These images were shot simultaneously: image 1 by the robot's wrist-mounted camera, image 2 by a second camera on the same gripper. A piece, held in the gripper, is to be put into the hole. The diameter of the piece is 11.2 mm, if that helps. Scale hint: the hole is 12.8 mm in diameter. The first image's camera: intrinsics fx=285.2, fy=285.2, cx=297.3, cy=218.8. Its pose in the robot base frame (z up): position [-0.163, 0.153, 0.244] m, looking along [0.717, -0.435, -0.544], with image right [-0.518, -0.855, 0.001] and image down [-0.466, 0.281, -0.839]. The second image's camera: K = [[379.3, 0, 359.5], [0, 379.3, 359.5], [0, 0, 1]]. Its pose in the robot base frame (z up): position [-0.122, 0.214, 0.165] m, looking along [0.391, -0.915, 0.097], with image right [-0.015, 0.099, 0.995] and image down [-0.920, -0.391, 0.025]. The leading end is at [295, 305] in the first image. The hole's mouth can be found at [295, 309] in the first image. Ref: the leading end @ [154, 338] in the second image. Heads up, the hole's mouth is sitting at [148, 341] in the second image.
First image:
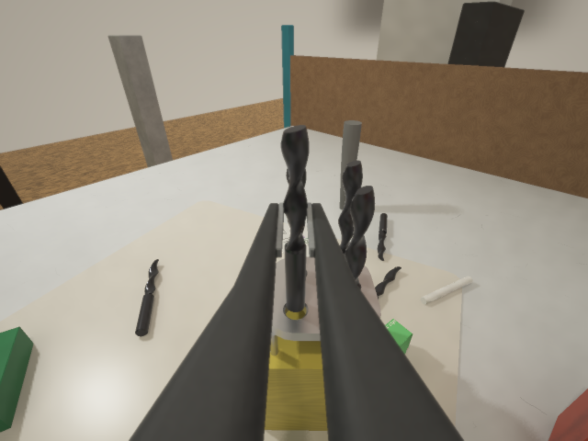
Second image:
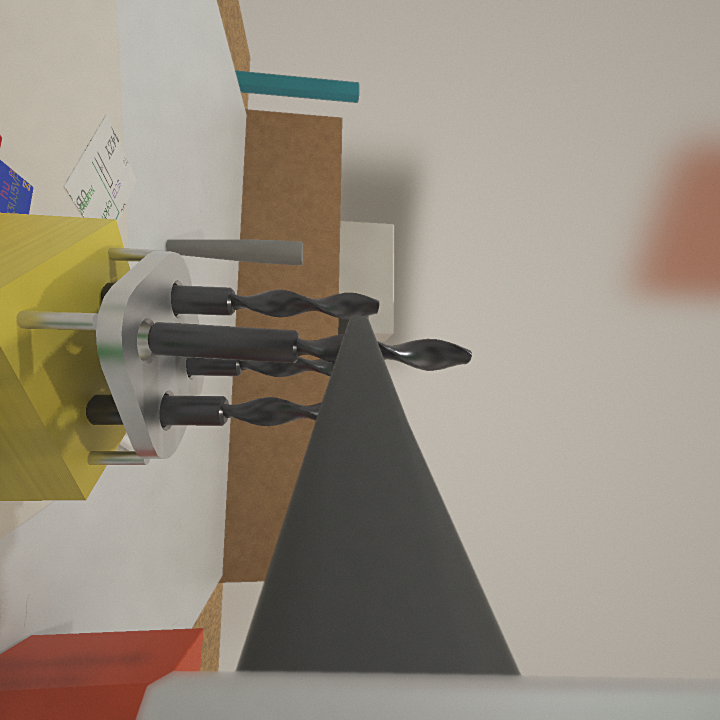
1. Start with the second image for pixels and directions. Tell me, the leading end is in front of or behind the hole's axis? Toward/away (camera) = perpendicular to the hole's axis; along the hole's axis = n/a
behind

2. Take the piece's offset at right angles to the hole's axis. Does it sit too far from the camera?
Yes.

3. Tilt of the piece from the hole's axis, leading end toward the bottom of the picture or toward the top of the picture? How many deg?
2° up

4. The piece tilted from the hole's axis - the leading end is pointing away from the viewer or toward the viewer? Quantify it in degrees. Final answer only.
3° away

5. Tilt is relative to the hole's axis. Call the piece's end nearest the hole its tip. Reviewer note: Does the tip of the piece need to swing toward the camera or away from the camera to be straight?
The tip needs to swing 3° toward the camera.
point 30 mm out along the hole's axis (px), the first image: [295, 271]
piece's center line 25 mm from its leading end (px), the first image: [295, 276]
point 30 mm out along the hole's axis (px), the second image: [242, 343]
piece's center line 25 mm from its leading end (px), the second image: [231, 343]
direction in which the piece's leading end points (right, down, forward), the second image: [-1.00, -0.06, -0.05]
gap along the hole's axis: 1 mm
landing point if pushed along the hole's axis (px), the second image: [150, 338]
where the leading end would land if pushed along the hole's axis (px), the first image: [295, 307]

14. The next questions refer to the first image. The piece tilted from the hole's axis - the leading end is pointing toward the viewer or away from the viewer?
away

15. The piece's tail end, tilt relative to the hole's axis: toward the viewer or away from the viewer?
toward
